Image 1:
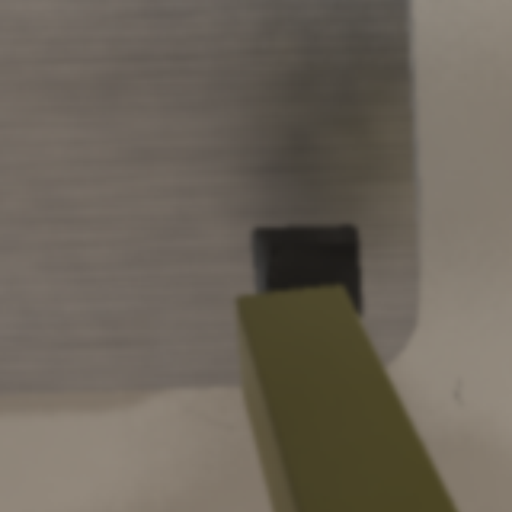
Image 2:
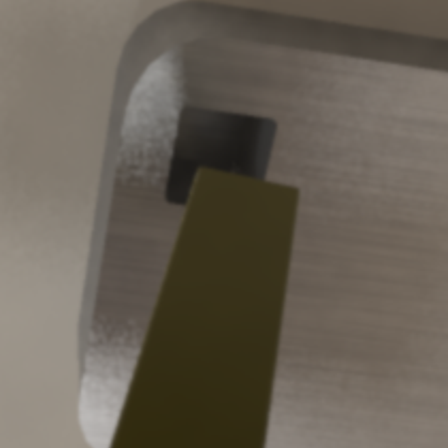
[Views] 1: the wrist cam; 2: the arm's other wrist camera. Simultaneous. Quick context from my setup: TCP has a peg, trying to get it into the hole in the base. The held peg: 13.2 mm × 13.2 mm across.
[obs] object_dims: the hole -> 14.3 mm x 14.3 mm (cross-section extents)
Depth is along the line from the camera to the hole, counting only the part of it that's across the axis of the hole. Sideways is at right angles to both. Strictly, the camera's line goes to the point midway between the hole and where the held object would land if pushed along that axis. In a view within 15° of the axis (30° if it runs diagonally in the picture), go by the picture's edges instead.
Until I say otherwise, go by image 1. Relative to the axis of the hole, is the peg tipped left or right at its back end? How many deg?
10° right

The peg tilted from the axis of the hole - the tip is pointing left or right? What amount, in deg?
10° left
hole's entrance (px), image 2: (219, 161)
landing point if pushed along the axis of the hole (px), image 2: (218, 172)
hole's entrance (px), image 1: (307, 274)
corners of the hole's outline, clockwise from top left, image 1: (249, 227), (358, 224), (363, 320), (258, 323)
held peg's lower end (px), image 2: (238, 223)

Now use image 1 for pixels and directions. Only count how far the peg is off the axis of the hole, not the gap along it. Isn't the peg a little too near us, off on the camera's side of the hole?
Yes

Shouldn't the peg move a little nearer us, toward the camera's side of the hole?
No

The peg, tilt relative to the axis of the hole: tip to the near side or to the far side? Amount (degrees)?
11° to the far side

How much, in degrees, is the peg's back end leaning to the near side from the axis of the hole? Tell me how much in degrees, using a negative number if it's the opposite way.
+11
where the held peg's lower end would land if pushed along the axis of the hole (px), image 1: (306, 264)
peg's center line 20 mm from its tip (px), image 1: (314, 398)
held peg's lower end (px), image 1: (293, 341)
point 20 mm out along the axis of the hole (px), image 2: (237, 206)

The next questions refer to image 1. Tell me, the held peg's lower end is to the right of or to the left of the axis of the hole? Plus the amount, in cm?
0.05 cm left

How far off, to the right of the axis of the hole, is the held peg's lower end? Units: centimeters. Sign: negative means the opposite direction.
-0.05
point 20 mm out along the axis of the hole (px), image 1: (296, 343)
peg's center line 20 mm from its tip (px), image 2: (221, 299)
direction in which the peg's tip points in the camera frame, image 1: [-0.25, -0.28, 0.93]
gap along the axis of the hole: 2.23 cm
